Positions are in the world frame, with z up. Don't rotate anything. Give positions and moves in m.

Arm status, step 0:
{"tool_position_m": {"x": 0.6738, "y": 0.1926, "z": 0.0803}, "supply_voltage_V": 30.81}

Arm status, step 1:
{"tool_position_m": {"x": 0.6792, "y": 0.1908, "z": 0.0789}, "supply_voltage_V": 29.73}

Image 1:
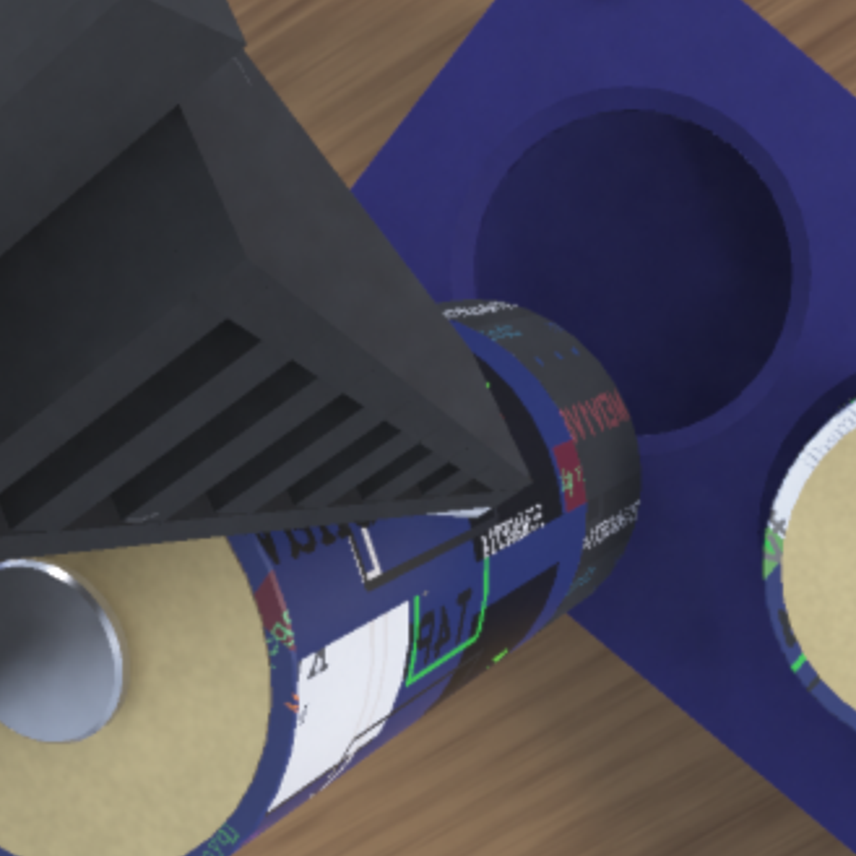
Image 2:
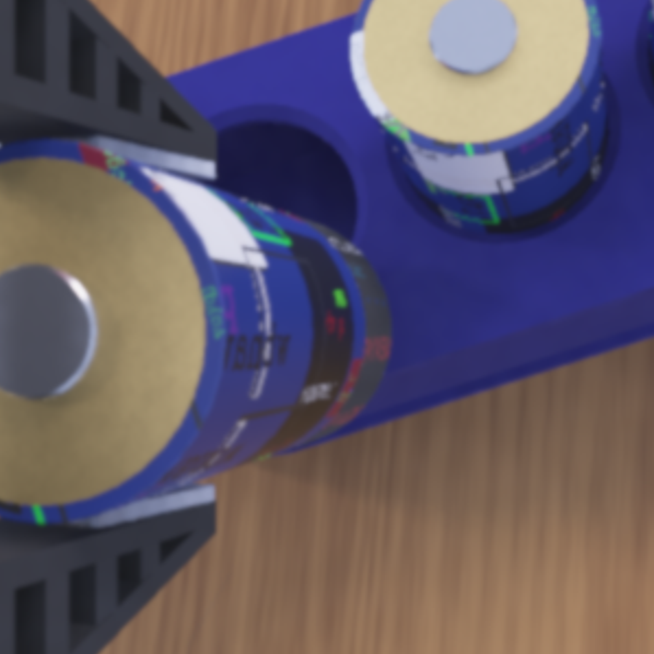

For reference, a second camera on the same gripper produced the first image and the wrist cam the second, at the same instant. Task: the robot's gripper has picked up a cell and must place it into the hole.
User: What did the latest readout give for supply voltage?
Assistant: 29.73 V

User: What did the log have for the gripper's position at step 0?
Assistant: {"x": 0.6738, "y": 0.1926, "z": 0.0803}

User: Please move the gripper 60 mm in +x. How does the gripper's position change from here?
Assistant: {"x": 0.0600, "y": 0.0000, "z": 0.0000}
